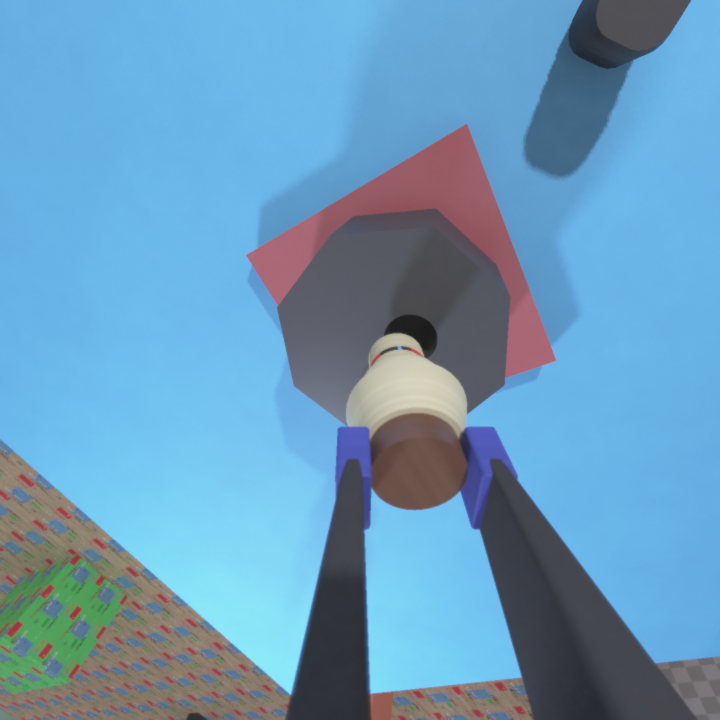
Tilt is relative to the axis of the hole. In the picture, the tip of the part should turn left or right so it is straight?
right
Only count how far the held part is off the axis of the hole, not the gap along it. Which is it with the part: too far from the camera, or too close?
Too far from the camera, 4.7 mm.
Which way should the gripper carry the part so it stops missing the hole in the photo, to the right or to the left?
It should carry it to the right.
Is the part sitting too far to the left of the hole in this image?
Yes
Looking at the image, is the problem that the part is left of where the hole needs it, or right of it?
It's left of it.
